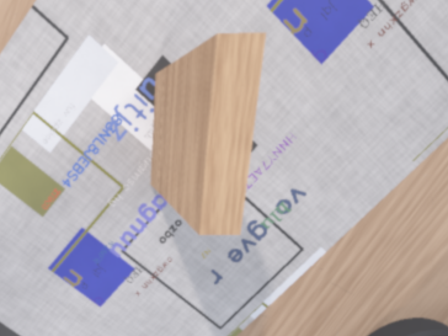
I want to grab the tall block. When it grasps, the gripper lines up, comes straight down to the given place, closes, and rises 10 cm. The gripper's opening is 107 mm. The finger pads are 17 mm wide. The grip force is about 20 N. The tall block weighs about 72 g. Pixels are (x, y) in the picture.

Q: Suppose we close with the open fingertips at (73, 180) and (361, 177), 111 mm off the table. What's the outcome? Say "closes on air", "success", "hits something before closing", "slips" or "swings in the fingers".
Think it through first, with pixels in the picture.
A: Way in: clear.
The fingers overlap it by 8 mm from their tips.
Width at the pads: 14 mm
Once gripped, the pads press on it head-on.
Weight: about 72 g
Center of mass: (187, 135), 14 mm horizontally from the middle of where it's gripped
The pads can hold that.
Answer: success
